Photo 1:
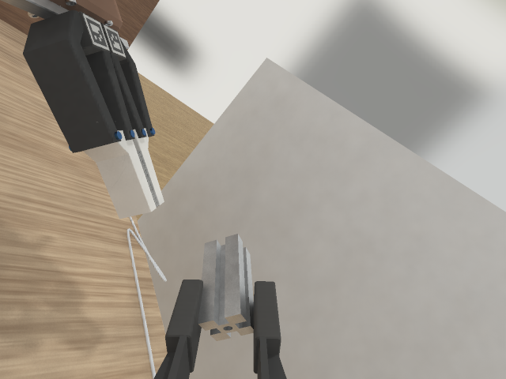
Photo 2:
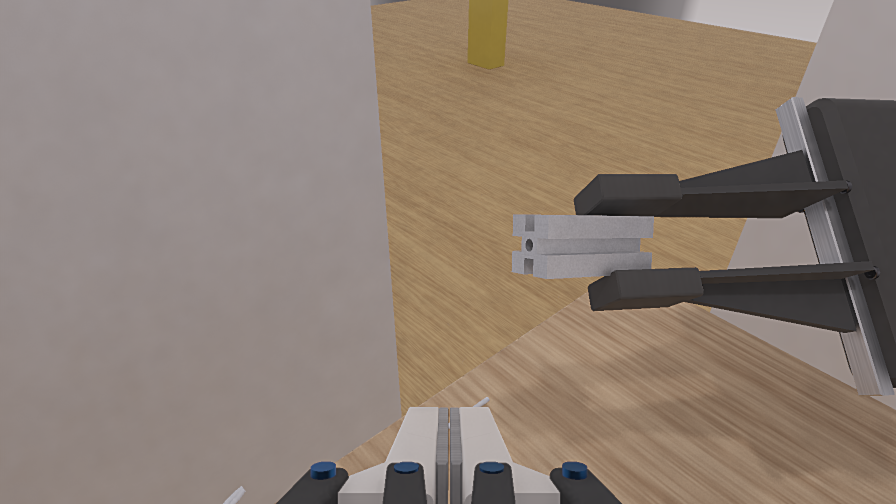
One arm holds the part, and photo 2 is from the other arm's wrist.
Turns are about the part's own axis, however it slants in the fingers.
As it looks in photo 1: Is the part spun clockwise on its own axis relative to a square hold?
no
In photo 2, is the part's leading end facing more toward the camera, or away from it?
toward
